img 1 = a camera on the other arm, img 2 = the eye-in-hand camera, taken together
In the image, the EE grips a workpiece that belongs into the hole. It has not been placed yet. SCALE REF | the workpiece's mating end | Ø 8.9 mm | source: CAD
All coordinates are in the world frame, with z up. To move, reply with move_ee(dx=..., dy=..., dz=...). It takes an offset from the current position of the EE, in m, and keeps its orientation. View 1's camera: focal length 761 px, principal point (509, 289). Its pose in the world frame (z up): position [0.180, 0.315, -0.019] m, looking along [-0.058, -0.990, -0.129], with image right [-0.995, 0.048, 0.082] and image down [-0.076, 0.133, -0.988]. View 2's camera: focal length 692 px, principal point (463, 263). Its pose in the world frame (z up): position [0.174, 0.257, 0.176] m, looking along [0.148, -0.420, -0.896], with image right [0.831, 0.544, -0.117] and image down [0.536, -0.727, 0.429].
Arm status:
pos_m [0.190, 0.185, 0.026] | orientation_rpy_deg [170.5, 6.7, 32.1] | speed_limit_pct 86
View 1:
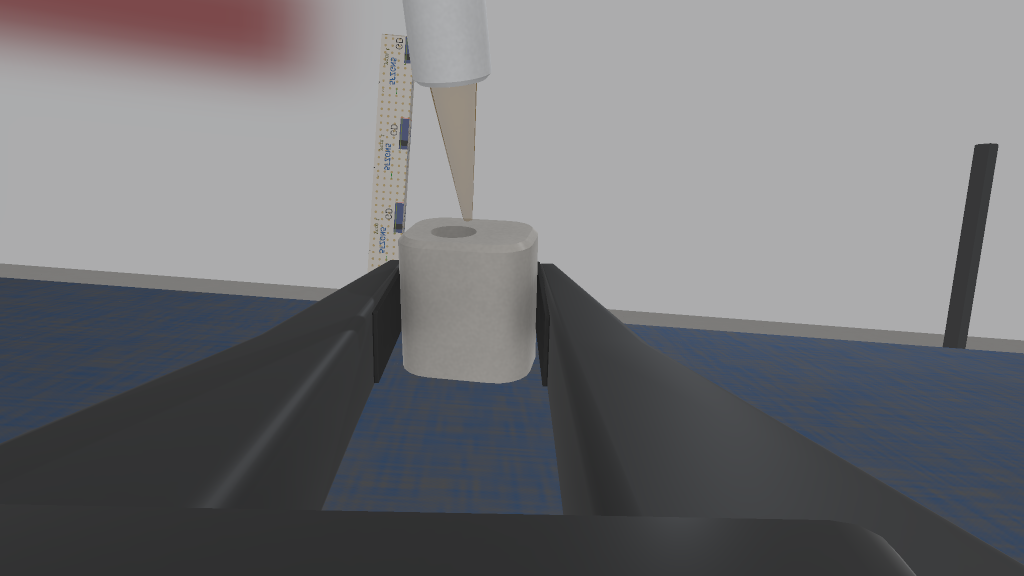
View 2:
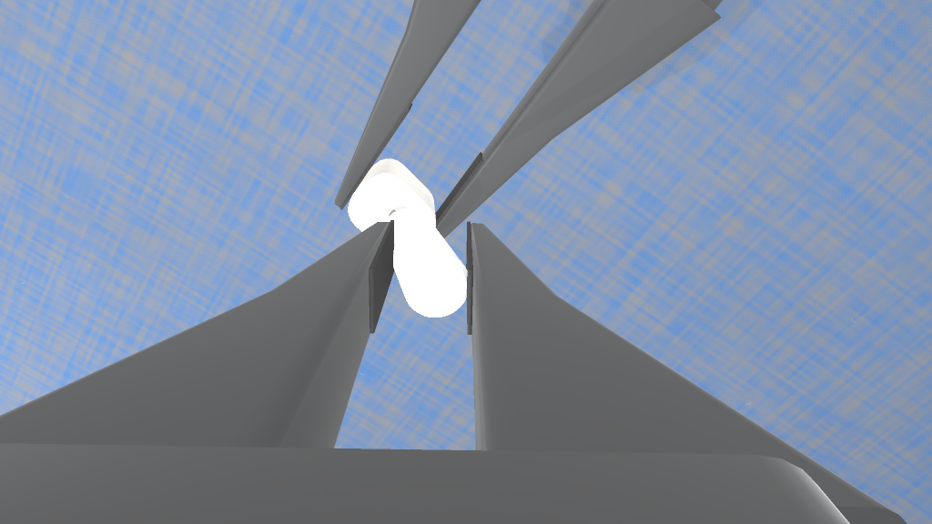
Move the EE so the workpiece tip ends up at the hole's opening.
move_ee(dx=0.003, dy=-0.002, dz=-0.003)
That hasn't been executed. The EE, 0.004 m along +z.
move_ee(dx=0.000, dy=0.000, dz=0.004)
